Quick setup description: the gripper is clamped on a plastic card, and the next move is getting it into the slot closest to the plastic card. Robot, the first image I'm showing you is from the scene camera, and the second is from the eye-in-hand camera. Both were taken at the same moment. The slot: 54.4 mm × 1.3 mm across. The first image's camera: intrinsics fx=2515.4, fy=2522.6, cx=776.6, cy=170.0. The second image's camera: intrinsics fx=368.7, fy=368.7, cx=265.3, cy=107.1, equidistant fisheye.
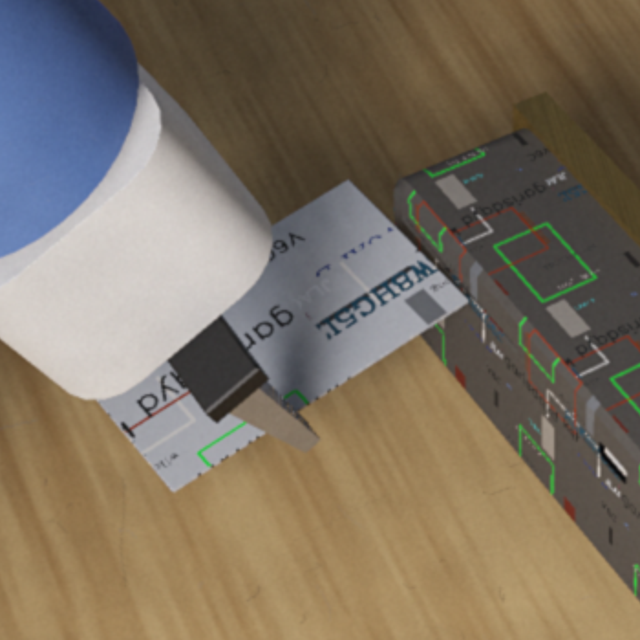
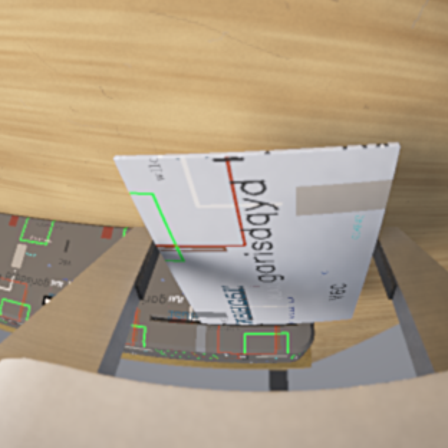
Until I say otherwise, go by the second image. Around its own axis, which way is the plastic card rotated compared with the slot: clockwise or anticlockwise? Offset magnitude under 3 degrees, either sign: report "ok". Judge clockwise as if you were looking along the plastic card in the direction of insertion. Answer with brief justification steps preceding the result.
Across its leading end, its midline runs from [206, 322] to [347, 318]
Matched to the slot, that would run from [206, 323] to [347, 317]
So it's rolled about 1° clockwise
Final answer: ok
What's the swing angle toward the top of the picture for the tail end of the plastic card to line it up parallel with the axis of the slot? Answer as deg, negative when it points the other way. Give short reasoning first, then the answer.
Leading end at [276, 322]
50 mm back along its center line: [266, 255]
If it were straight, that would be at [281, 281]
The difference has a component of 27.0 px toward the top of the picture
At about 3.73 px/mm, that's 27.0 / 3.73 = 7.2 mm
Its tail end leans asin(7.2 / 50) = 8° that way, so its leading end points toward the bottom of the picture
Final answer: -8
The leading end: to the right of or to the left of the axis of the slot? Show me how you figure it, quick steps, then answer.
Leading end at [276, 322], slot at [222, 322]
Gap along the axis ≈ 3.2 mm
Pushed straight in, it lands at [276, 324]
Its miss has a component of 53.5 px to the right
Scale that way ≈ 2.73 px/mm
Offset = 53.5 / 2.73 = 19.6 mm
Final answer: Right
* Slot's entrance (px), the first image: [457, 282]
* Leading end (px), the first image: [407, 239]
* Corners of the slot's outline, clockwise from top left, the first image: [405, 219], [512, 344], [512, 348], [405, 222]
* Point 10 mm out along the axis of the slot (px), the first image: [423, 297]
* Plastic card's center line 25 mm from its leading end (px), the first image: [325, 290]
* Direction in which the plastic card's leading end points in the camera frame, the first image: [0.76, -0.50, 0.41]
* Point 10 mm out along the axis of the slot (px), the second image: [219, 316]
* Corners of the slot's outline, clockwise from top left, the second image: [154, 316], [294, 320], [294, 324], [154, 319]
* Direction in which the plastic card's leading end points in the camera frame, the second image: [0.07, 0.80, 0.59]
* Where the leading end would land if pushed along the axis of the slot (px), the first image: [418, 234]
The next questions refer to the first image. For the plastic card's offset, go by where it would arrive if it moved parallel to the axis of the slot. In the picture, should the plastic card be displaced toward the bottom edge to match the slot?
Yes
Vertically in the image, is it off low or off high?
High
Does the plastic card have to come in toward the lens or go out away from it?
in
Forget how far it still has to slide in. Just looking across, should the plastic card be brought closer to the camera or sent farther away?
closer
